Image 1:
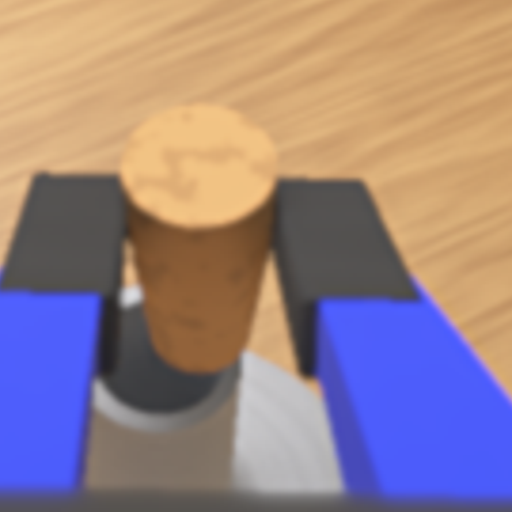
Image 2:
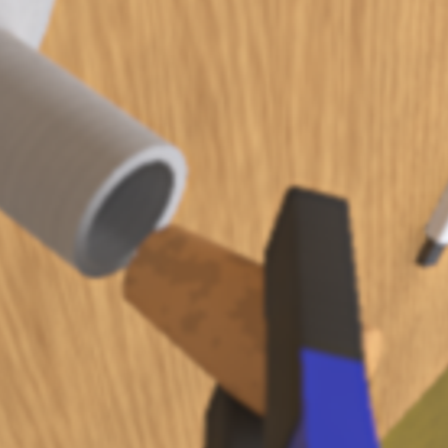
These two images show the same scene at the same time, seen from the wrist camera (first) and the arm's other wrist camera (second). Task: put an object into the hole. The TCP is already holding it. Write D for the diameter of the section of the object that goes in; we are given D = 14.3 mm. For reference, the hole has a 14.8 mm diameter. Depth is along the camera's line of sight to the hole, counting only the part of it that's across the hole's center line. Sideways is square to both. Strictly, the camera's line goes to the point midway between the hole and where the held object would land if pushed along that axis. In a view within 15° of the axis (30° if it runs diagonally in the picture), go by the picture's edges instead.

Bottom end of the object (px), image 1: (201, 329)
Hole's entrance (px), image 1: (159, 354)
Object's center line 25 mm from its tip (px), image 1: (199, 183)
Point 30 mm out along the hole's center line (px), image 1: (164, 192)
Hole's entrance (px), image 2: (131, 213)
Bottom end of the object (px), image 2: (152, 263)
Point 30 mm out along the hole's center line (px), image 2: (324, 356)
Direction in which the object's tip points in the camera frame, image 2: [-0.79, -0.47, 0.39]
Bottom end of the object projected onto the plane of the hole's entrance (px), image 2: (124, 242)
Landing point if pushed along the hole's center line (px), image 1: (199, 352)
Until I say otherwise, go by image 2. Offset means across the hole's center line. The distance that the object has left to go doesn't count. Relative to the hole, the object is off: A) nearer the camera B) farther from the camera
B
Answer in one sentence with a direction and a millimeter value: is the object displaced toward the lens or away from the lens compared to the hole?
It is displaced 3 mm away from the lens.
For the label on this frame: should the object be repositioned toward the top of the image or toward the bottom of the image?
Top
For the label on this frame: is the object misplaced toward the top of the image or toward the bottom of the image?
Bottom
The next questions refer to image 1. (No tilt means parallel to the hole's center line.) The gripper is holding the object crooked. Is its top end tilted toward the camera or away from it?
away
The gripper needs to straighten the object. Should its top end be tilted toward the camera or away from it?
toward
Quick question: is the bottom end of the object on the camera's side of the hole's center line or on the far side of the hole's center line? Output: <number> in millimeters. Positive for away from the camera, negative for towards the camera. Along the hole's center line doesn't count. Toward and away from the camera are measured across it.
1
